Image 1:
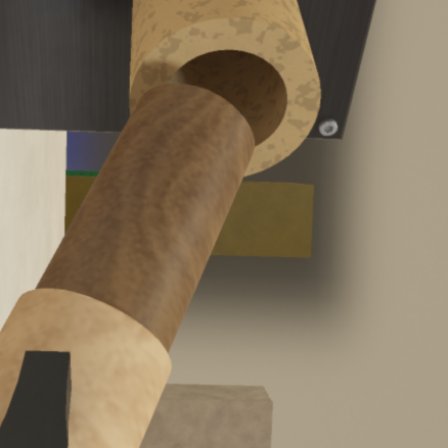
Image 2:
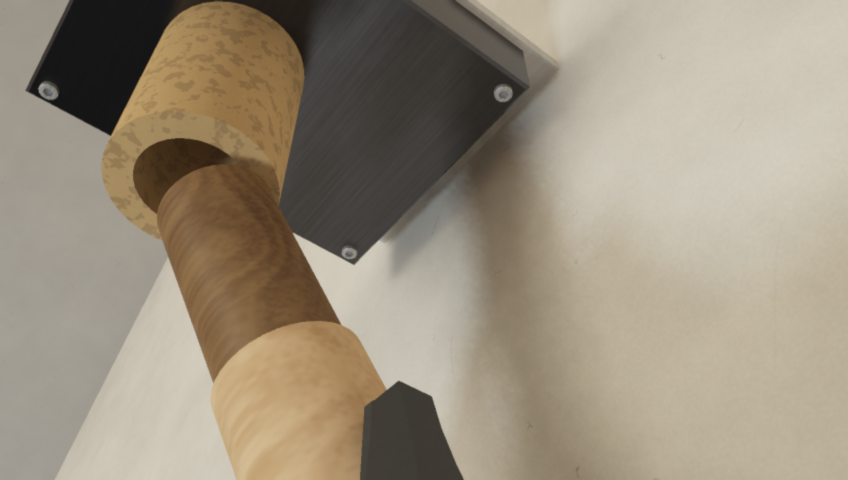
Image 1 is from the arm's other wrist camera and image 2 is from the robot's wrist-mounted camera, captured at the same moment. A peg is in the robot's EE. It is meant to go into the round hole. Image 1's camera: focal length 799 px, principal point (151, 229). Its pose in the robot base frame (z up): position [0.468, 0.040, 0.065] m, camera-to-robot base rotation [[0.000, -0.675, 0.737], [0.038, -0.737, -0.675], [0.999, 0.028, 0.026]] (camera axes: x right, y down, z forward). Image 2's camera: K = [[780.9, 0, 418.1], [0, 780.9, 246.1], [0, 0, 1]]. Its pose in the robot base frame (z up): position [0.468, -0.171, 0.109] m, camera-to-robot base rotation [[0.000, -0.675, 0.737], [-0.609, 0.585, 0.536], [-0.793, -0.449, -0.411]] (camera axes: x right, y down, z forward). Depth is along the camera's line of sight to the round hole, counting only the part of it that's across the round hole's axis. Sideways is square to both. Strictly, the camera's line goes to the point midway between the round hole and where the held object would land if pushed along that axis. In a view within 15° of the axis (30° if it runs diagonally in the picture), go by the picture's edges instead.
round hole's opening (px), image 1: (224, 105)
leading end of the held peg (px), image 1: (197, 124)
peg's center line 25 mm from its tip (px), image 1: (152, 216)
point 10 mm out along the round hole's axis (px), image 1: (227, 133)
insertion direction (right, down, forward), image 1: [0.00, -0.68, 0.74]
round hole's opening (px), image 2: (191, 185)
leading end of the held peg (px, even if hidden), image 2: (213, 206)
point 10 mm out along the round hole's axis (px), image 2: (182, 214)
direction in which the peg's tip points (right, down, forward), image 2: [-0.43, -0.63, 0.64]
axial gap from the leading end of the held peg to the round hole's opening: 5 mm
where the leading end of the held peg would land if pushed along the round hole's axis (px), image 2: (217, 193)
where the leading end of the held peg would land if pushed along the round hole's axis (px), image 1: (196, 110)

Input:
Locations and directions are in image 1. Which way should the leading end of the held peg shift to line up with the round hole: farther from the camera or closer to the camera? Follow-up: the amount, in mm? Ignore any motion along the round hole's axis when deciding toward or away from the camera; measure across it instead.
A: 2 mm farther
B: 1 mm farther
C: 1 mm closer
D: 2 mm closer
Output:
C

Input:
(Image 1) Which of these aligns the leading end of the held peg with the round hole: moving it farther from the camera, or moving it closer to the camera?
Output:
closer

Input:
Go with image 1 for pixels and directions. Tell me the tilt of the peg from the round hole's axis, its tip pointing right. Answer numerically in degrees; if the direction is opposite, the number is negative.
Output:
23

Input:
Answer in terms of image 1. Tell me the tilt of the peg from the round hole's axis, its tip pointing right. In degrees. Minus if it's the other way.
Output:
23

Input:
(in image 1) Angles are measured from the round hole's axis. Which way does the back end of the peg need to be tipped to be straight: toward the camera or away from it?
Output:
The back end needs to be tipped toward the camera.

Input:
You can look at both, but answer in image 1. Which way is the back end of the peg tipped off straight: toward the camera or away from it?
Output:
The back end is tipped away from the camera.
